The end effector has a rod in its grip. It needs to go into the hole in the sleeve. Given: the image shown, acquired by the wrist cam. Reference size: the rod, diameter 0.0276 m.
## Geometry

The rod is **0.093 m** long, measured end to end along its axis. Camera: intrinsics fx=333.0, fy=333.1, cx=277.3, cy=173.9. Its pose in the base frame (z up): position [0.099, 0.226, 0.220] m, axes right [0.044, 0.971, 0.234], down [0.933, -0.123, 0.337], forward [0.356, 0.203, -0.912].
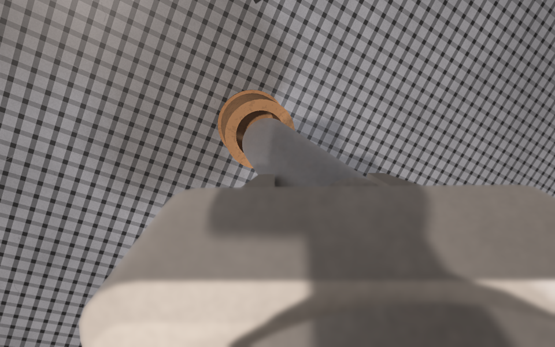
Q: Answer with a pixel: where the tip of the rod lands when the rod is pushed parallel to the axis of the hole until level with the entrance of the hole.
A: [261, 136]
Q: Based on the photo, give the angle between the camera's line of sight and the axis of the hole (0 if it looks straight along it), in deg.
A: 17 degrees
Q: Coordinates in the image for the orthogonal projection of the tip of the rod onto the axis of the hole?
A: [266, 142]
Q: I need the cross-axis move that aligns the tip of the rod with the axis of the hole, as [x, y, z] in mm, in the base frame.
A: [-0.5, -0.4, 0.0]
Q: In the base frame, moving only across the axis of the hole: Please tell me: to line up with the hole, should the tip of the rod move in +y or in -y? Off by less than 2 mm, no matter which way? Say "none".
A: none
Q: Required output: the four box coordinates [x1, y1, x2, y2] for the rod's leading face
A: [242, 117, 291, 167]
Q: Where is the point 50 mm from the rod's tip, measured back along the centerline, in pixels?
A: [298, 173]
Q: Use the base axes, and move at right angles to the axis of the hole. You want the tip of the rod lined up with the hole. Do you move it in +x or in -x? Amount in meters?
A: -x, 0.0005 m
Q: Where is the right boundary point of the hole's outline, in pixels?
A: [284, 133]
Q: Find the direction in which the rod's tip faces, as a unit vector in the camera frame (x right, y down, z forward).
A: [-0.28, -0.33, 0.90]
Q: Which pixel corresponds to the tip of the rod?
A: [267, 143]
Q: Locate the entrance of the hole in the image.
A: [260, 135]
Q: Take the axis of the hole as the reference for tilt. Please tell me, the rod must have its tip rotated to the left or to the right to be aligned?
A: To the right.
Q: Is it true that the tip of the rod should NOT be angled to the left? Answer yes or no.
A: yes
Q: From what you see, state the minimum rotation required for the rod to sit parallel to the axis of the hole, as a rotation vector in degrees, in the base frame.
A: [3, 0, 0]
